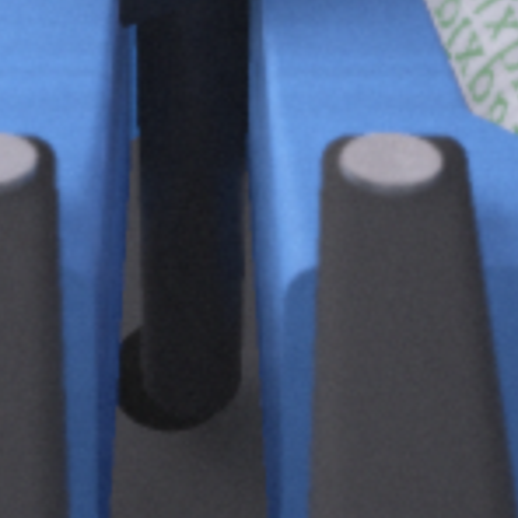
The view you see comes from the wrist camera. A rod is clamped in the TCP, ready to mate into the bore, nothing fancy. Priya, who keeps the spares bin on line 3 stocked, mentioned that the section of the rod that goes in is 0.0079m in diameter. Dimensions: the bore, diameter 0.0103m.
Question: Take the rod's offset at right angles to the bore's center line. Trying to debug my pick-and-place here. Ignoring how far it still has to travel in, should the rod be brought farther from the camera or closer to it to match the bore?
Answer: Farther

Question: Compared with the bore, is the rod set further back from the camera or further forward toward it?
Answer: Further forward

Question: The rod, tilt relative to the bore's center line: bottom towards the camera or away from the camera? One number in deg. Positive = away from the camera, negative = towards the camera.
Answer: -1

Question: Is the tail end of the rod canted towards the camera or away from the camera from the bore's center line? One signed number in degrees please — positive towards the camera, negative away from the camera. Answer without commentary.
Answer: -1

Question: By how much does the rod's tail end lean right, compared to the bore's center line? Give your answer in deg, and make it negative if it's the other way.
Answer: +3
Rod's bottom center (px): x=192, y=373
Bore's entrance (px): x=172, y=372
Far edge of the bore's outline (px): x=167, y=317
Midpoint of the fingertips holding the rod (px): x=188, y=8
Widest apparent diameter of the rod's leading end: 99 px
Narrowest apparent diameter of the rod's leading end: 88 px
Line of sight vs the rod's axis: 35°
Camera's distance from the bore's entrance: 16.3 cm
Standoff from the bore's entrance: 2 mm
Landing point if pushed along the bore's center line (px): x=193, y=388
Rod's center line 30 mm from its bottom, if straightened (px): x=171, y=119
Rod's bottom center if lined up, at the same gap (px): x=170, y=357
